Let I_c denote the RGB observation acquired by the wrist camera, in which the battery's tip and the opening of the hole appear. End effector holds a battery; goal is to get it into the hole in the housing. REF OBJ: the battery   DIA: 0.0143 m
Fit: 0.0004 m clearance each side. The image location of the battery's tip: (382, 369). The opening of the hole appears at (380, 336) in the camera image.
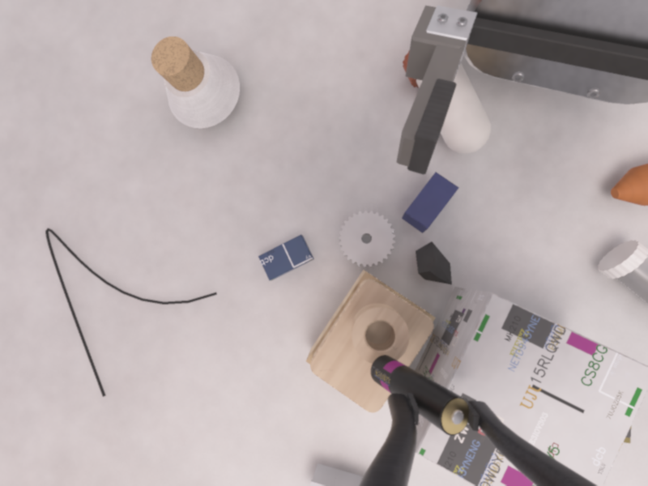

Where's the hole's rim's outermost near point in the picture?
(375, 321)
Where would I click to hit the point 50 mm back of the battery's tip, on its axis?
(455, 416)
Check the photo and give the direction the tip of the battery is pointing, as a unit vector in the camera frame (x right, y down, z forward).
[-0.38, -0.02, 0.92]
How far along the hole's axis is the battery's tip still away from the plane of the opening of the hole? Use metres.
Hard to tell from nearly end-on: probably 0.0000 to 0.0130 m. A side view would settle it.
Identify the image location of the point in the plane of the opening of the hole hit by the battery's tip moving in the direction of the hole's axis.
(382, 367)
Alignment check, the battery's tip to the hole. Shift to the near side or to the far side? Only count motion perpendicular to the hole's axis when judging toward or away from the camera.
near side
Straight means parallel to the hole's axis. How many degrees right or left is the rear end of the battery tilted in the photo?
24° right.
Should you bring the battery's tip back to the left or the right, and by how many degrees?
The right, 24°
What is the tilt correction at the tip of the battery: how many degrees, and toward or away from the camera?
12° away from the camera
